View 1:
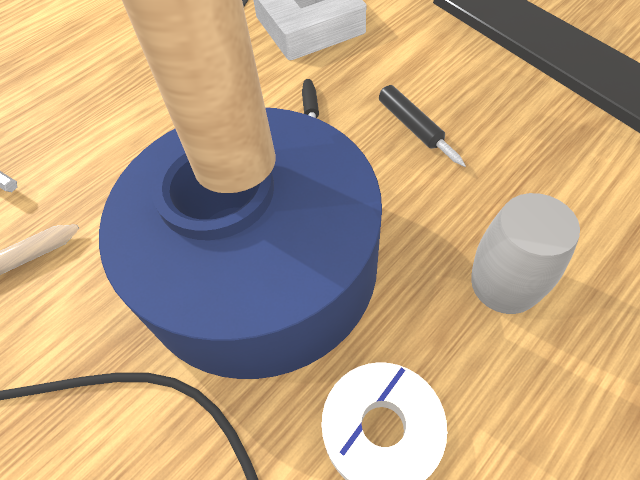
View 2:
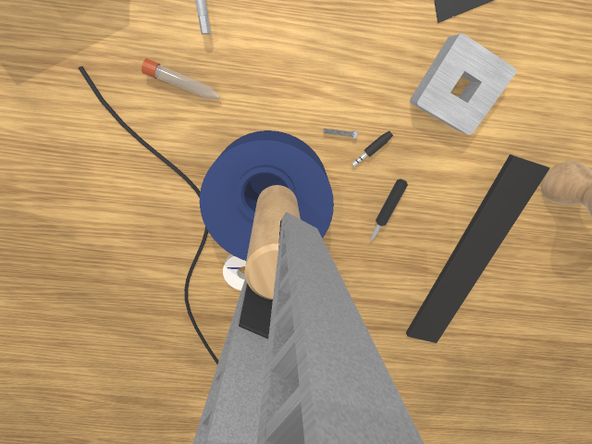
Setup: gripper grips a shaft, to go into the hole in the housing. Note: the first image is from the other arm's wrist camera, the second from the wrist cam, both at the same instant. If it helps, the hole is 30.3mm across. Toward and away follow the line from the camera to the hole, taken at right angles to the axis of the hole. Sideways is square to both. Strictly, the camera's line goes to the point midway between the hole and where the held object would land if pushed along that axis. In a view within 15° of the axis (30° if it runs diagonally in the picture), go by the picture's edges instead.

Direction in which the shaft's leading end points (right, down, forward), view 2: [-0.05, -0.37, 0.93]
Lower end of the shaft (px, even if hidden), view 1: (236, 166)
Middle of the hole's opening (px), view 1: (211, 180)

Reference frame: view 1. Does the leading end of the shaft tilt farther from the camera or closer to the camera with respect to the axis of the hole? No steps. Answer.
Closer

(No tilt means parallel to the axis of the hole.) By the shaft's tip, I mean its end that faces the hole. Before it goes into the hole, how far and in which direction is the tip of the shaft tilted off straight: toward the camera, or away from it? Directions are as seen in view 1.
4° toward the camera
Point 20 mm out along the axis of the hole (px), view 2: (263, 207)
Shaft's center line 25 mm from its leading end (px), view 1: (217, 107)
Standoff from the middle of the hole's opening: 3 mm

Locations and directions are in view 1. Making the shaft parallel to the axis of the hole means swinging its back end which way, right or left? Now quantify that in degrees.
0 degrees
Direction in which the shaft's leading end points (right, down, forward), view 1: [0.08, 0.59, 0.80]
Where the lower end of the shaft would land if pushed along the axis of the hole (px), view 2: (277, 202)
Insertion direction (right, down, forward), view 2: [-0.02, -0.43, 0.90]

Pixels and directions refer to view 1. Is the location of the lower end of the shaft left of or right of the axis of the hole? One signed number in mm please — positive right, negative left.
+9

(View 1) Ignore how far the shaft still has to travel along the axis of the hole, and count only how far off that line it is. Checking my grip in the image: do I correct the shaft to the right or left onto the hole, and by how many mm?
Left, 9 mm
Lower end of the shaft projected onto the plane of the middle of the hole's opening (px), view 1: (237, 171)
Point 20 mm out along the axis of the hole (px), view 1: (195, 138)
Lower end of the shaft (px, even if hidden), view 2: (277, 203)
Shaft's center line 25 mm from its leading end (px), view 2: (277, 216)
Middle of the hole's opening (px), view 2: (265, 196)
